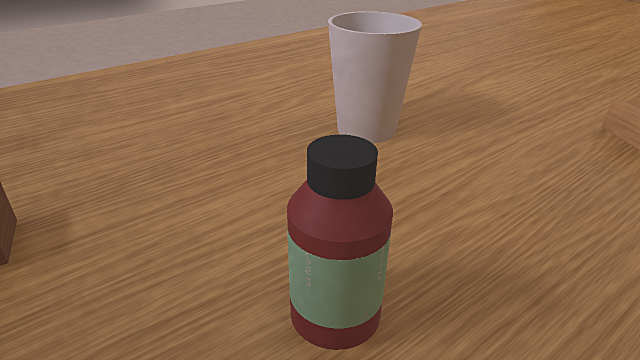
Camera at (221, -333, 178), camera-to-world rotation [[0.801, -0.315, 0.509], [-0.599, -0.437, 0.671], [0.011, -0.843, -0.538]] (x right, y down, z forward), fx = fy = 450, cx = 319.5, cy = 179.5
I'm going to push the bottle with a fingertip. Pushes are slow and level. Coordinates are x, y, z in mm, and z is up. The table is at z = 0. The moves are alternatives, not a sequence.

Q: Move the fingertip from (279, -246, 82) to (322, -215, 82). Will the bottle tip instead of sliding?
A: Yes

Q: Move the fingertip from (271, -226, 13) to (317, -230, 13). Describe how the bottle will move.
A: It slides along, and stays upright.

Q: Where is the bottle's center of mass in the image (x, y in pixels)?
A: (337, 251)
